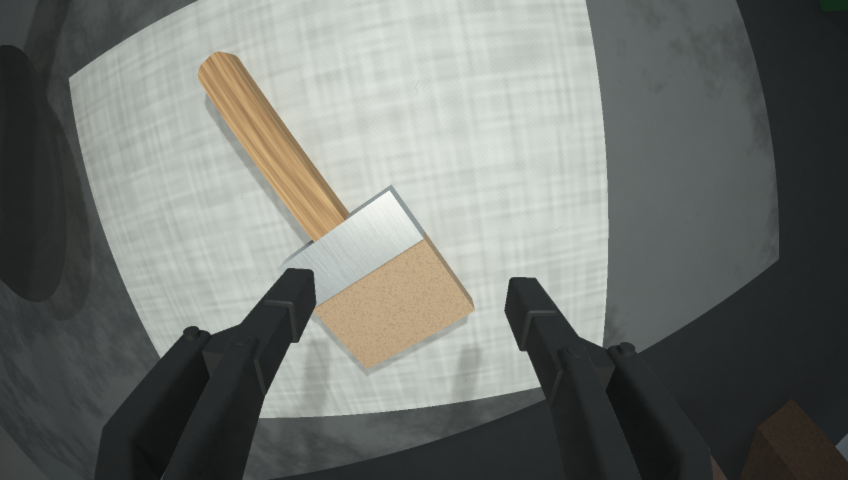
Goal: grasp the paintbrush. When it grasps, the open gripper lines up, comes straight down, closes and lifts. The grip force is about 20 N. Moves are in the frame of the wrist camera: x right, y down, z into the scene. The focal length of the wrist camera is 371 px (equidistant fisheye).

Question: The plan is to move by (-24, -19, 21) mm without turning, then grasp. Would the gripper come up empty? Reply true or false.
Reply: true

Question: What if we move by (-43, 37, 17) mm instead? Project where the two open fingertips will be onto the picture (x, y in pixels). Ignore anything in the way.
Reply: (239, 362) and (390, 377)

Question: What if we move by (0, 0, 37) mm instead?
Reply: (339, 277) and (488, 283)

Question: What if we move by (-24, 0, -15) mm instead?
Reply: (235, 291) and (440, 303)

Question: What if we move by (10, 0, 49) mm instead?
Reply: (364, 275) and (503, 280)

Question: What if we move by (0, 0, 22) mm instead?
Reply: (331, 281) and (494, 287)

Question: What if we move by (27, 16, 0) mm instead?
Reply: (392, 335) and (574, 335)

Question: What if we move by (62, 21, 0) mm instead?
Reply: (493, 346) and (649, 338)
